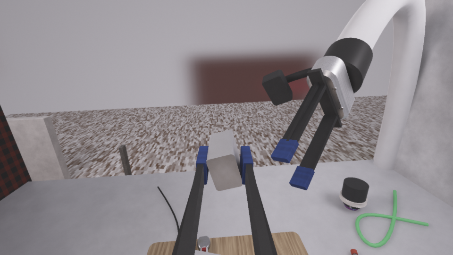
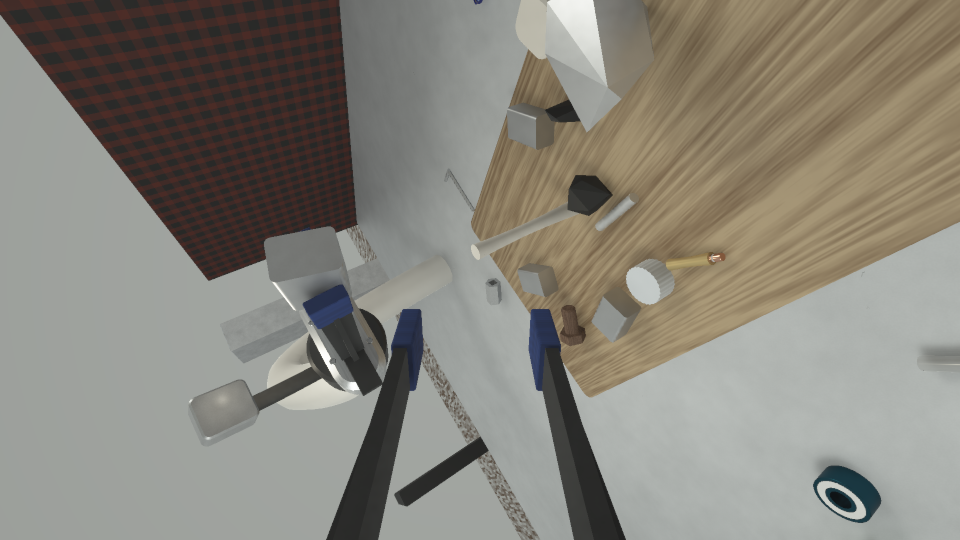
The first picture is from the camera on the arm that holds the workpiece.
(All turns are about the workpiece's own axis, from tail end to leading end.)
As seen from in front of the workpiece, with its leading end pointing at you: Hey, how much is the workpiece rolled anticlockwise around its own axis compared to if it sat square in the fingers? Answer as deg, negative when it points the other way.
-16
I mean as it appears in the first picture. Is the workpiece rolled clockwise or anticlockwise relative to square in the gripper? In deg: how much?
Anticlockwise, 16 degrees
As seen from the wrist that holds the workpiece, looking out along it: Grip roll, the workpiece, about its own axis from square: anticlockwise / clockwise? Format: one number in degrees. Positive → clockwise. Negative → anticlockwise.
-16
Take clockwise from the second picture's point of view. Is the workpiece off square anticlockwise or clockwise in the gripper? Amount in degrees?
Clockwise, 16 degrees
